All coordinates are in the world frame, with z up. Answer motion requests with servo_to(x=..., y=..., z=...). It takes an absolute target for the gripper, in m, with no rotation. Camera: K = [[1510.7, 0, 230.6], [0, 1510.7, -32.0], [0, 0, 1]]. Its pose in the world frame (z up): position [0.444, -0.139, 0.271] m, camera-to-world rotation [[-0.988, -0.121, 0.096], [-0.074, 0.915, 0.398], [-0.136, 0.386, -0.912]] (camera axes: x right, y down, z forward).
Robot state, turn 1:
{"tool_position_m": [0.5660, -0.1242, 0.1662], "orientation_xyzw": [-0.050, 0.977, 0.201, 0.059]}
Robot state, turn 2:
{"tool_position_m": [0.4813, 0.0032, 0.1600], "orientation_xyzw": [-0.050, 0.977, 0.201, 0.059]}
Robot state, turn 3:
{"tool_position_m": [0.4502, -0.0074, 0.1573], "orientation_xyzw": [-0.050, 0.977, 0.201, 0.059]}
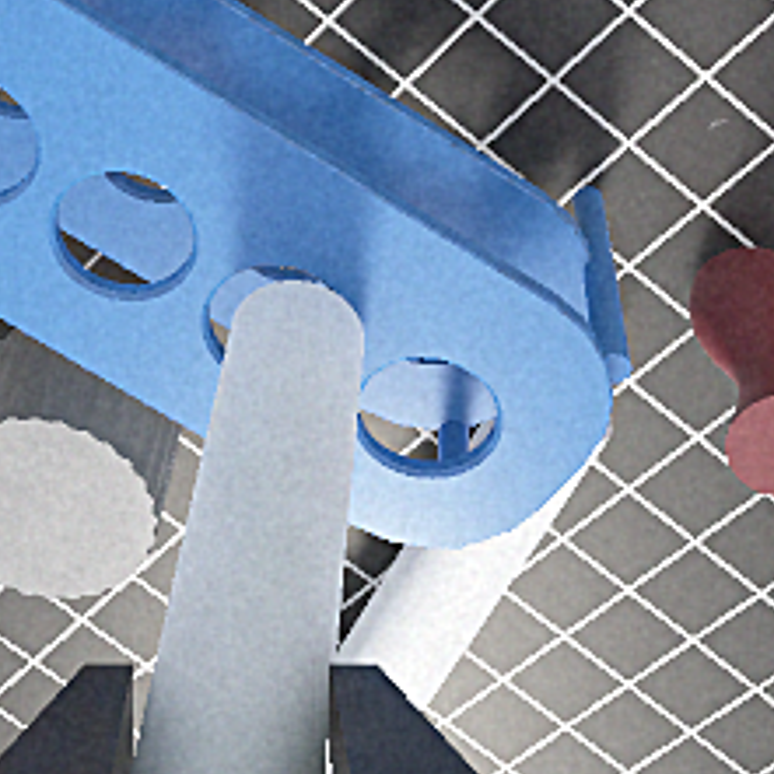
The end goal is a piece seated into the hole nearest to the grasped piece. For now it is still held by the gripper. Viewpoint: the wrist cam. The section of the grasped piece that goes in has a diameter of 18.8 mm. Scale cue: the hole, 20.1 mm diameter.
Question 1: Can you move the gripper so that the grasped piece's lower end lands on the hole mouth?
servo_to(x=0.4534, y=-0.0066, z=0.1561)

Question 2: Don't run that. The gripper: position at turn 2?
[0.4813, 0.0032, 0.1600]

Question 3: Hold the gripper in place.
servo_to(x=0.4502, y=-0.0074, z=0.1573)
